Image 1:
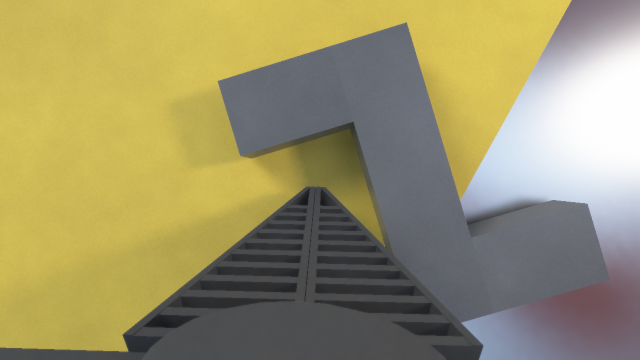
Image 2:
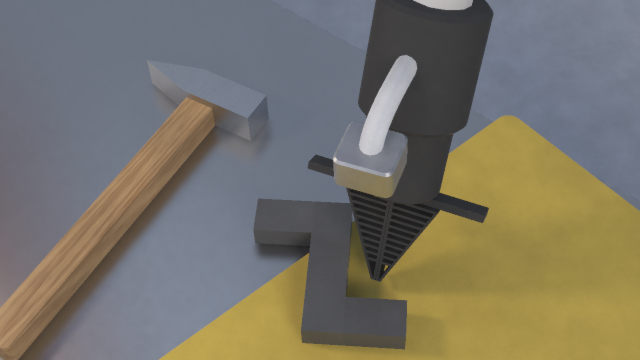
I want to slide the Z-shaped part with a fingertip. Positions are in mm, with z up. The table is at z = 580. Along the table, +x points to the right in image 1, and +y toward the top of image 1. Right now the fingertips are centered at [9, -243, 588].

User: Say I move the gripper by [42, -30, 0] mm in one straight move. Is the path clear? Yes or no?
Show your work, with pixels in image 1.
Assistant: Path of the gripper's tip: [315, 201] to [425, 280]
Height above the table: 8 mm to 8 mm
After 24 mm, a finger hits the Z-shaped part at [387, 233].
Answer: No

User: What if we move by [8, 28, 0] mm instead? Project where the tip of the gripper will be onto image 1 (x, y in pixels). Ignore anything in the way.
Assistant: [337, 128]

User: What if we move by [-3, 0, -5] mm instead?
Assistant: [307, 200]

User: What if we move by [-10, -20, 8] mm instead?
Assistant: [287, 258]

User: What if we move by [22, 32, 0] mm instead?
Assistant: [372, 118]
